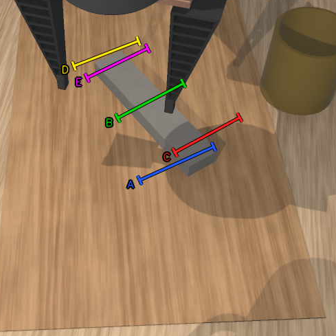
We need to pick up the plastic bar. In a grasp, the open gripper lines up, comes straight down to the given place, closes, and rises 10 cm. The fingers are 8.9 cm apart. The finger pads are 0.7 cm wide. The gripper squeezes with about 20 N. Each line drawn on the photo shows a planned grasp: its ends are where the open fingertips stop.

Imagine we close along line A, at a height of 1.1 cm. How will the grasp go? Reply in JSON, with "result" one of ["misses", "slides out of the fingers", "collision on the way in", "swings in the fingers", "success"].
{"result": "success"}
